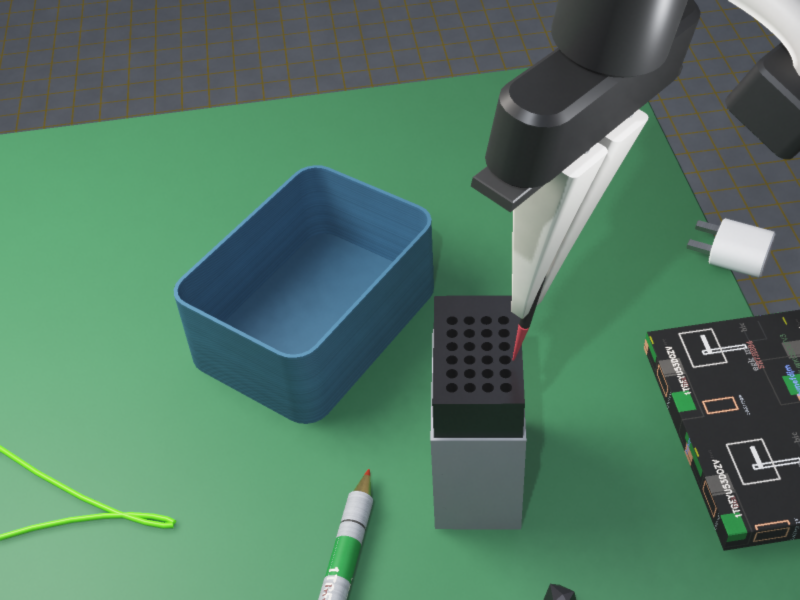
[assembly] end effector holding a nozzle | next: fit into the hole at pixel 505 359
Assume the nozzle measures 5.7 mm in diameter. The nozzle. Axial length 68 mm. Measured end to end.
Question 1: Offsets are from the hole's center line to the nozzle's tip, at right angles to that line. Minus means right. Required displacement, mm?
4.5 mm
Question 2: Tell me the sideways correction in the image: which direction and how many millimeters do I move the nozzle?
Left, 4.5 mm
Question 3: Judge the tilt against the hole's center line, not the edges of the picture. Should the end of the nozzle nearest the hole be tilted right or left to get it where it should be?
right
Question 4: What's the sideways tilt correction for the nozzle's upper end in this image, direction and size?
Left, 10°
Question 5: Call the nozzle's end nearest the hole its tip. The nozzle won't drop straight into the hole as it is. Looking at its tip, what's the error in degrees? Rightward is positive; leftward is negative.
-10°
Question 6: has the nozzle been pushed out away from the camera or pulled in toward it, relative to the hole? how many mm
pulled in toward the camera, 3.3 mm
